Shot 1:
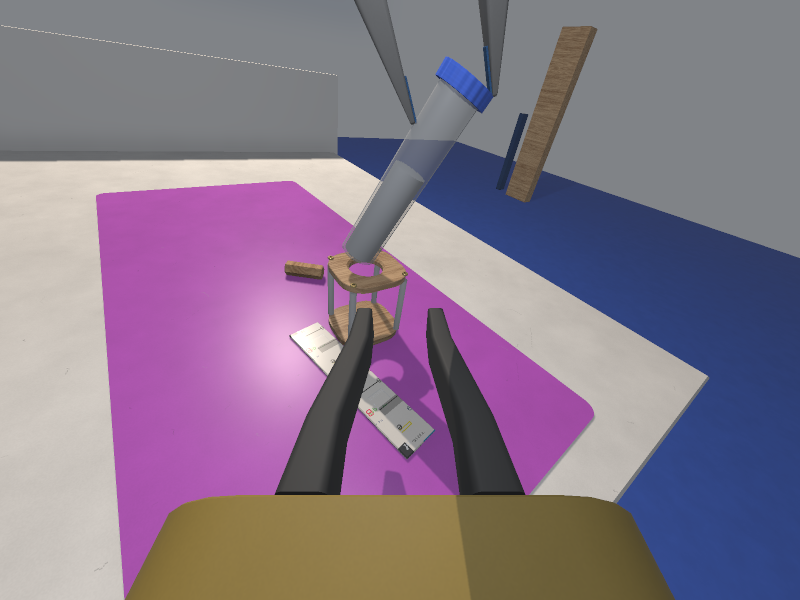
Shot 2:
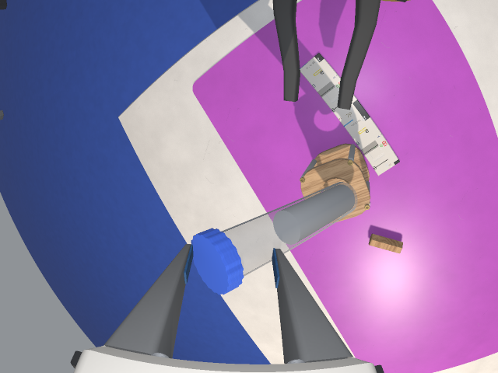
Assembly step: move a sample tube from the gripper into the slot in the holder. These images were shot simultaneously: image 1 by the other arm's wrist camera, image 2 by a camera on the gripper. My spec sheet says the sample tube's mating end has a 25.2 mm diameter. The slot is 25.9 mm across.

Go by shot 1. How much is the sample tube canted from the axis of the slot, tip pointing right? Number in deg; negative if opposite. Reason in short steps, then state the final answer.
Tip at [357, 254]
50 mm back along its center line: [395, 195]
If it were straight, that would be at [361, 182]
The difference has a component of 34.3 px right
At about 1.6 px/mm, that's 34.3 / 1.6 = 21.4 mm
Its tail end leans asin(21.4 / 50) = 25° that way, so its tip points left
Answer: -25
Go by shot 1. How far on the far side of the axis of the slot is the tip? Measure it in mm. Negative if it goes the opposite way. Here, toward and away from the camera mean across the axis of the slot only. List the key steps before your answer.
Shot 1: tip at [357, 254], slot at [366, 265]
Shot 2: tip at [343, 197], slot at [336, 194]
Let g be the gap along the axis, d the offset away from shot 1's camera, and s the offset to the right in shot 1
s ≈ -6.7 mm
In shot 1 it looks 7.9 mm out along the axis: 0.86 g + 0.51 d + 0.01 s = 7.9
In shot 2 it looks 0.9 mm out along the axis: 0.4 g + 0.91 d + 0.11 s = 0.9
Solving: g = 11.1 mm, d = -3.1 mm
Answer: -3.1
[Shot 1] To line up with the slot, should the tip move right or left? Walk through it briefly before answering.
Tip at [357, 254], slot at [366, 265]
Gap along the axis ≈ 11.1 mm
Pushed straight in, it lands at [356, 267]
Its miss has a component of 9.1 px left
Scale that way ≈ 1.35 px/mm
Offset = 9.1 / 1.35 = 6.7 mm
Answer: Right
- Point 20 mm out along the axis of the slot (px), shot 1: [368, 241]
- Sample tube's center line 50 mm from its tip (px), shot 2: [304, 218]
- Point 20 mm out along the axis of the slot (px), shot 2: [333, 204]
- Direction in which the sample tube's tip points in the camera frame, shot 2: [0.75, -0.23, 0.62]
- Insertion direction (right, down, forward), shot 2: [0.39, -0.36, 0.85]
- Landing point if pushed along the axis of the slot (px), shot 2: [344, 192]
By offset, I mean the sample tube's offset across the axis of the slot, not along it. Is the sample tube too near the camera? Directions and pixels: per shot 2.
Yes
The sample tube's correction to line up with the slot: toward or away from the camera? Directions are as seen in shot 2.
Away
